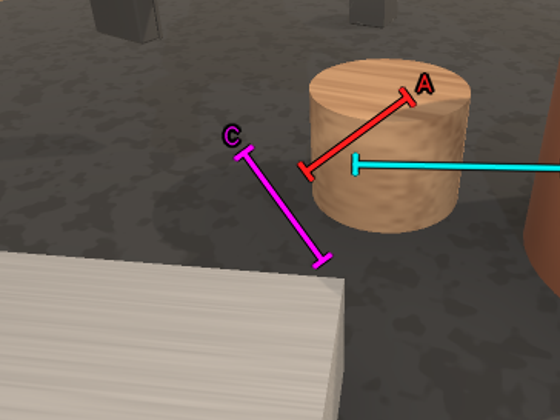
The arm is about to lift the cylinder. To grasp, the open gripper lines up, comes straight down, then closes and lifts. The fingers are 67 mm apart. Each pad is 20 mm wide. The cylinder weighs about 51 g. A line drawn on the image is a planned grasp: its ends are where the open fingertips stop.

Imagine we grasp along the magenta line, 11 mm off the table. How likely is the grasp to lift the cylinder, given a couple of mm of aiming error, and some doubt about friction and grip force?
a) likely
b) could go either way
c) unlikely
c
